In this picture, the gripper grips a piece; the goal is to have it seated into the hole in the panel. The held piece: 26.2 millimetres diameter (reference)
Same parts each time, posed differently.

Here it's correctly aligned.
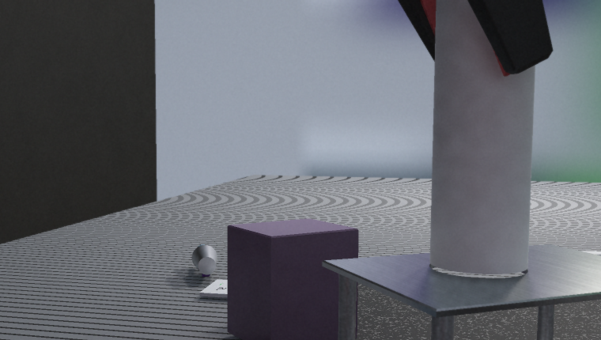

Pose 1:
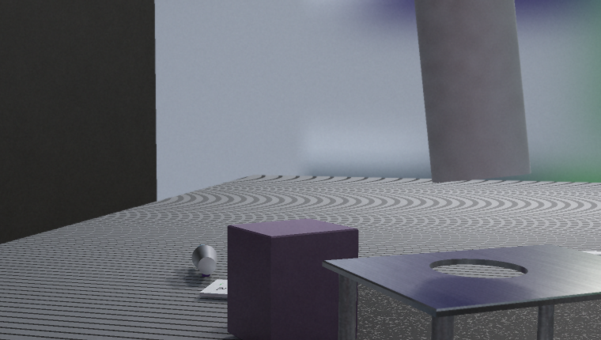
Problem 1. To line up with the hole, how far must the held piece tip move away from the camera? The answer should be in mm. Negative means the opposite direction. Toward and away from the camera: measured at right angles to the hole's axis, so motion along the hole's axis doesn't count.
0
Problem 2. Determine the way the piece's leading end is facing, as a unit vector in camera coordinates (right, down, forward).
[0.10, 0.99, 0.01]
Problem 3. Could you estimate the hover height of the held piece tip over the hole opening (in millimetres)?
25

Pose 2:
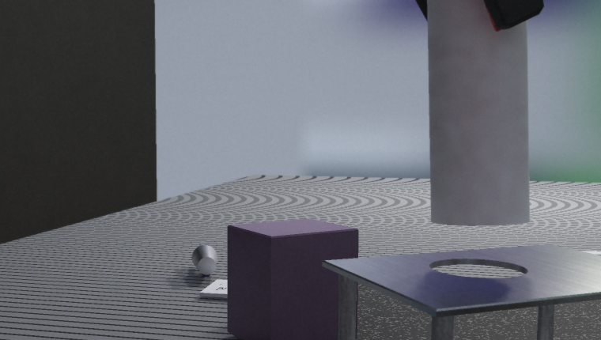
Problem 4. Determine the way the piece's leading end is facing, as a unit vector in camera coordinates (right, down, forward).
[0.03, 1.00, 0.04]
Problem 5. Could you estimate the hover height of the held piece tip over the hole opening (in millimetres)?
13

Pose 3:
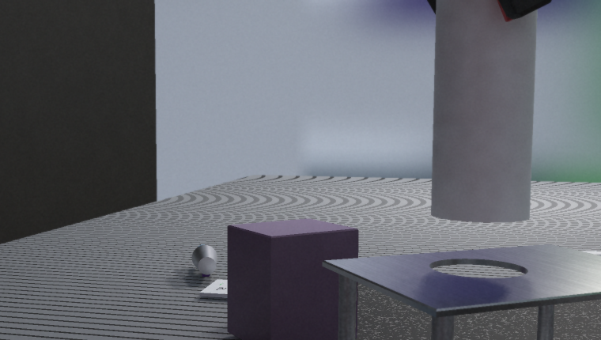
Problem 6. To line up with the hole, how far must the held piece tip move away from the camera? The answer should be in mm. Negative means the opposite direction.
0
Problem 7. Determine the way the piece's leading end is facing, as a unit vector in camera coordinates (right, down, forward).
[0.00, 1.00, 0.09]
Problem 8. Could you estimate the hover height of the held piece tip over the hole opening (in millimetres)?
15

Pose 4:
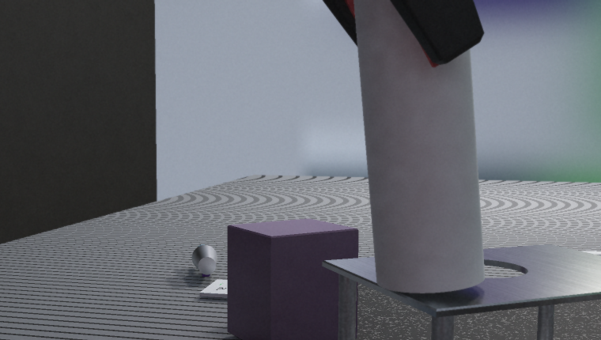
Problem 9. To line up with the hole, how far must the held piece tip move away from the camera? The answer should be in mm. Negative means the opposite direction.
26
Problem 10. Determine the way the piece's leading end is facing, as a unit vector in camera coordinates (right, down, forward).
[0.09, 0.99, 0.11]
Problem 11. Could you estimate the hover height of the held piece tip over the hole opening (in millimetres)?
2

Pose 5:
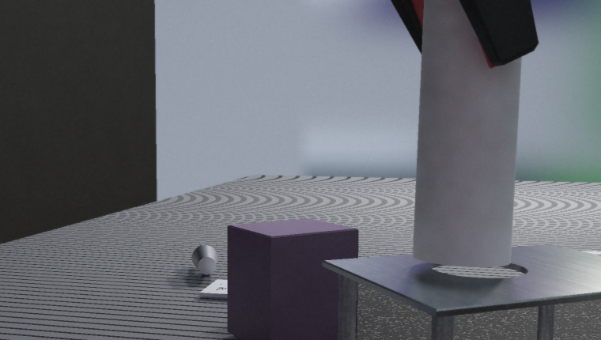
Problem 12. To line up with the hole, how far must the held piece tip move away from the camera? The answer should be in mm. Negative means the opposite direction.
2
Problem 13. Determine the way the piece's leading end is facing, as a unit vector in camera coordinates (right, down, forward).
[-0.03, 1.00, 0.07]
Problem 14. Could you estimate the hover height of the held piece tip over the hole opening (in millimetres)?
3

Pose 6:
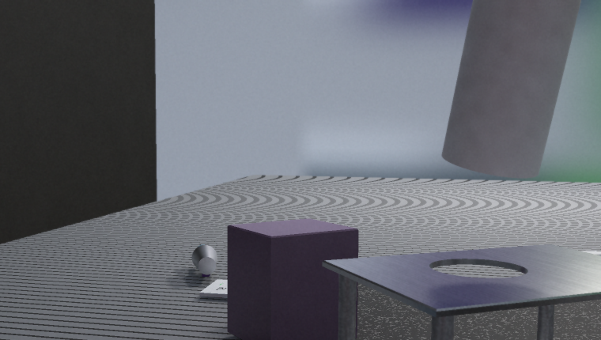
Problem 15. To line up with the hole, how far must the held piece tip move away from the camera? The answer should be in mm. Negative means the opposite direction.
-1
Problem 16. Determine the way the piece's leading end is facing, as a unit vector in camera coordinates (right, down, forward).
[-0.13, 0.95, 0.29]
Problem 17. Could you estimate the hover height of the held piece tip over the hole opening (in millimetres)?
29
